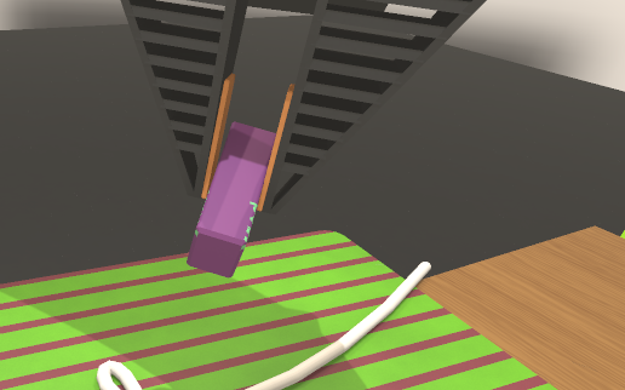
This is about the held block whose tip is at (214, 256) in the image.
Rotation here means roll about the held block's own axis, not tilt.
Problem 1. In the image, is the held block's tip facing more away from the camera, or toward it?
toward

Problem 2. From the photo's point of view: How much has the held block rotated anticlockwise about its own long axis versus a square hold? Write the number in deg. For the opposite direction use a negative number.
-6

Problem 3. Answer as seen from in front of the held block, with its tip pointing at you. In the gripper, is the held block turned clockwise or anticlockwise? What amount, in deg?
clockwise, 6°
